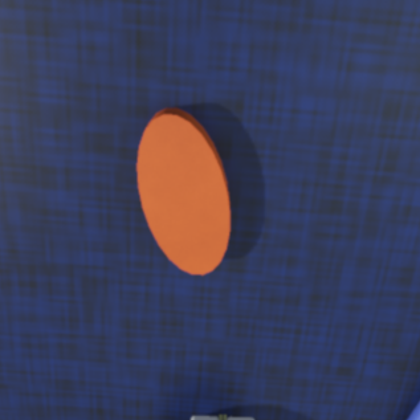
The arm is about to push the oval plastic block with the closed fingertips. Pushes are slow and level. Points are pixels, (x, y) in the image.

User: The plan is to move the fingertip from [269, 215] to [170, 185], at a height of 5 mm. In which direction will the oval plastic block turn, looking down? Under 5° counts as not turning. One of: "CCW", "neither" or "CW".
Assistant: neither
